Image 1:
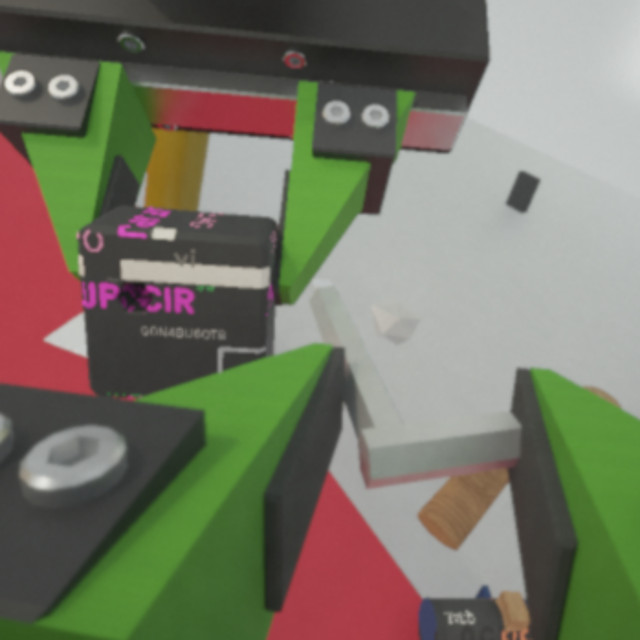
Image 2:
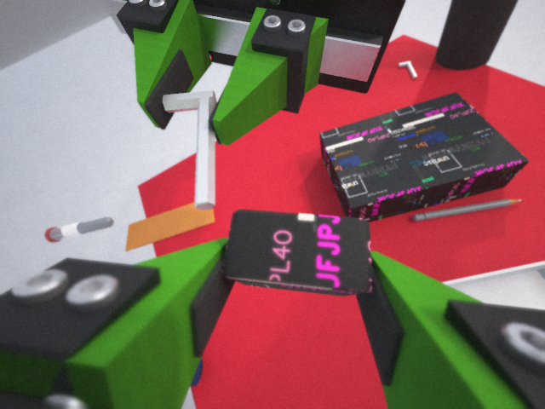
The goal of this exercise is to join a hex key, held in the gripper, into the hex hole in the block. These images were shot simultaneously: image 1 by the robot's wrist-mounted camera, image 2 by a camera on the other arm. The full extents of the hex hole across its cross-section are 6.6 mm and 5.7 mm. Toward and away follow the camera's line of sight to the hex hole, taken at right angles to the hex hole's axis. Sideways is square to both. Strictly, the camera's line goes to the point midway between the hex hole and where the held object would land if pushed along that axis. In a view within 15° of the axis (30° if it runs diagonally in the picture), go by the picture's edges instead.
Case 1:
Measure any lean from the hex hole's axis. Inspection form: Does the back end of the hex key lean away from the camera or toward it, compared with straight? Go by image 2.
The back end leans 2° away from the camera.
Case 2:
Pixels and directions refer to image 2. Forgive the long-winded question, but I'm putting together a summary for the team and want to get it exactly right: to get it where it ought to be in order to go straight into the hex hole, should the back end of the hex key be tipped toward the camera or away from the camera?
Toward
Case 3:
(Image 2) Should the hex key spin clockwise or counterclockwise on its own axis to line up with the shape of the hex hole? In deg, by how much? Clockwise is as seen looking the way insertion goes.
clockwise, 2°
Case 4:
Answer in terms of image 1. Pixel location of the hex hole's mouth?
(134, 297)
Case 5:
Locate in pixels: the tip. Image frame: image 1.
(325, 299)
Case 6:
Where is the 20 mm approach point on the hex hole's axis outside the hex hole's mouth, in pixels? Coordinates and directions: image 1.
(81, 352)
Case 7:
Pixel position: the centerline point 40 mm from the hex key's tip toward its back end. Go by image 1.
(388, 448)
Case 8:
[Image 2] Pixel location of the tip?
(204, 207)
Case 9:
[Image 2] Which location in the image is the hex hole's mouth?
(323, 229)
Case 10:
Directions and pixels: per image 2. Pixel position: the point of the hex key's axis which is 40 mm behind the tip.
(206, 102)
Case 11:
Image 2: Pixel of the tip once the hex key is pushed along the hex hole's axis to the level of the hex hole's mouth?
(202, 216)
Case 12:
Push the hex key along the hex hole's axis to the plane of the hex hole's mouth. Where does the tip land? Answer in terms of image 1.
(325, 293)
